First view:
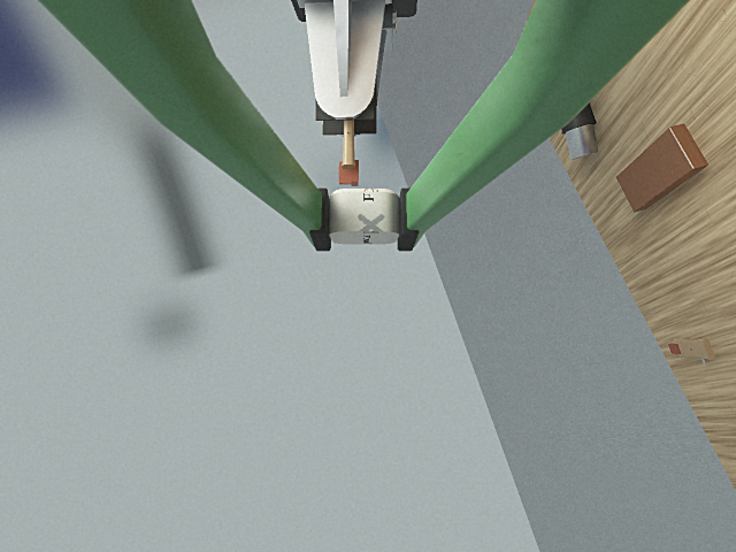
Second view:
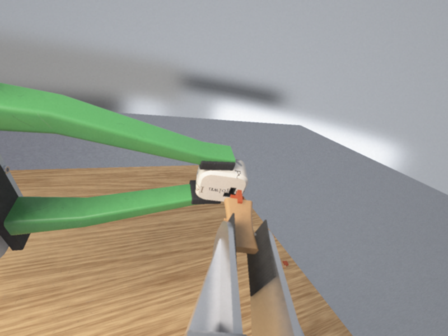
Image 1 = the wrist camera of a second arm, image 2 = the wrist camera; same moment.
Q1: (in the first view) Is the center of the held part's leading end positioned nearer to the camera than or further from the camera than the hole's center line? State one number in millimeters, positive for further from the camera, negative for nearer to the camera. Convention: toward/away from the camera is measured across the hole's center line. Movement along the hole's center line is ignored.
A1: 0.9
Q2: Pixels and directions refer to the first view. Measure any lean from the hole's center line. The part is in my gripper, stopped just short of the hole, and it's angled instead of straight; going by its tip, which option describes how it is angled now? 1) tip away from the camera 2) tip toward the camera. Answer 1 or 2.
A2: 1
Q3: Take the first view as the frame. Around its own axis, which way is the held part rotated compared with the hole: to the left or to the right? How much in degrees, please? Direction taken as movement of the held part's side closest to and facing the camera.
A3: right, 1.9 deg
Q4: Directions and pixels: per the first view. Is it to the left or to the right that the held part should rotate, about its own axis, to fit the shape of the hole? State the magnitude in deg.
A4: left, 1.9 deg
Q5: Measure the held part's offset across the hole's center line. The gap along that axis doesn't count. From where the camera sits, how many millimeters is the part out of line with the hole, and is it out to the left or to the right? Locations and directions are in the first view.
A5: 8.1 mm, to the left
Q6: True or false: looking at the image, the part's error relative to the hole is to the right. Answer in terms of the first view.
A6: False
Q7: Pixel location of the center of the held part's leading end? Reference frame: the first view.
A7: (348, 183)
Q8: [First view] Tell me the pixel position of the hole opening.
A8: (368, 202)
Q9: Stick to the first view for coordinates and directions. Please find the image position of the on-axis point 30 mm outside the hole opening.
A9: (368, 131)
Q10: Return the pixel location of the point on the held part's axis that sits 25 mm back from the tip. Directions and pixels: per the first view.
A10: (349, 124)
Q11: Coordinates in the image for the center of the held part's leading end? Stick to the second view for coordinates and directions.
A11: (237, 194)
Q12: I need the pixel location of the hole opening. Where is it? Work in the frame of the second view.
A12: (231, 192)
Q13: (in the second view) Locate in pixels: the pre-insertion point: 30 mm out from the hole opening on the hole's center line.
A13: (236, 235)
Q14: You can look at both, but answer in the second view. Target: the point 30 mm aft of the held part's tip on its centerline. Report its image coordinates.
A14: (240, 241)
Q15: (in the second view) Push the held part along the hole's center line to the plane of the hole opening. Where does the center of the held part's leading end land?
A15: (236, 184)
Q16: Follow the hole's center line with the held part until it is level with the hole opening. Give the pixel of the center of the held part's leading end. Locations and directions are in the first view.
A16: (348, 203)
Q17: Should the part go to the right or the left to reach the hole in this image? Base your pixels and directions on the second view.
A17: The left
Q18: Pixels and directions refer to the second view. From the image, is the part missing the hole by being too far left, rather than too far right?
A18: No
